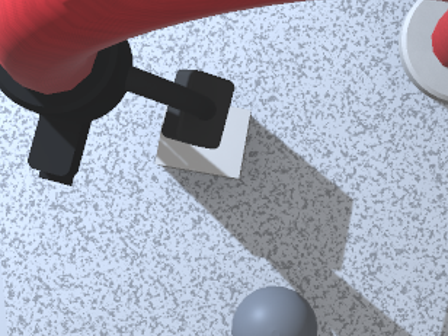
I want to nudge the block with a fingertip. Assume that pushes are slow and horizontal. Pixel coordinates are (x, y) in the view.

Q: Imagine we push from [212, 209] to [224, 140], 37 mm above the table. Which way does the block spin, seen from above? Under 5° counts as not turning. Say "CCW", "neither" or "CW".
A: CCW
